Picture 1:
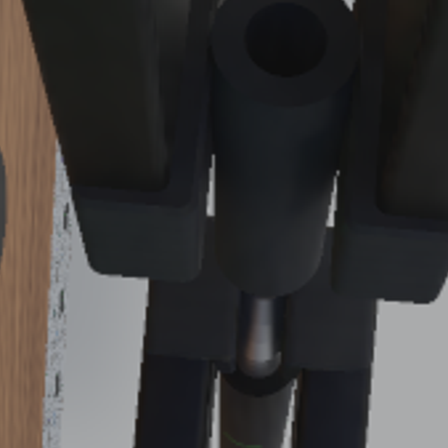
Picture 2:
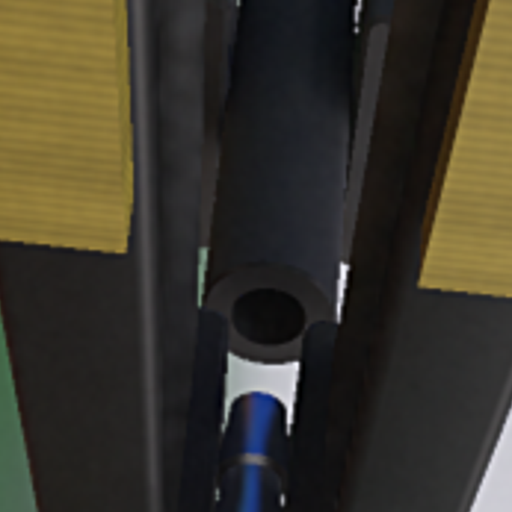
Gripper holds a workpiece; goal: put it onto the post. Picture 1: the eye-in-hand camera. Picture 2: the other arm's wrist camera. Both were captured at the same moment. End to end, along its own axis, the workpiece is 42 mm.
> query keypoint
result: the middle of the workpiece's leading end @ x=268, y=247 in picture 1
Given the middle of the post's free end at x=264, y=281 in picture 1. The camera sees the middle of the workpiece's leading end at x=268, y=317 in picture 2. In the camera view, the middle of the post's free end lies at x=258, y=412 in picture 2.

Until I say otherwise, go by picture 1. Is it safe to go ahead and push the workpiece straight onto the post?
Yes. It's lined up and straight, so push it straight on.
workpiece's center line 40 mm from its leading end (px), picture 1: x=284, y=51
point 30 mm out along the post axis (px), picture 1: x=275, y=165
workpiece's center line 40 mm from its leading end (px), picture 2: x=298, y=10
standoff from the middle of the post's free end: 10.1 mm
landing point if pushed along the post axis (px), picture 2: x=259, y=412
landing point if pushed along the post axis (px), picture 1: x=265, y=281

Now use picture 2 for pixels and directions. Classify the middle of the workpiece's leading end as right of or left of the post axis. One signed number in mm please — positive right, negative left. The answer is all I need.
0.0

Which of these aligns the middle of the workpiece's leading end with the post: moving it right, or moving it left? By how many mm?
0.0 mm
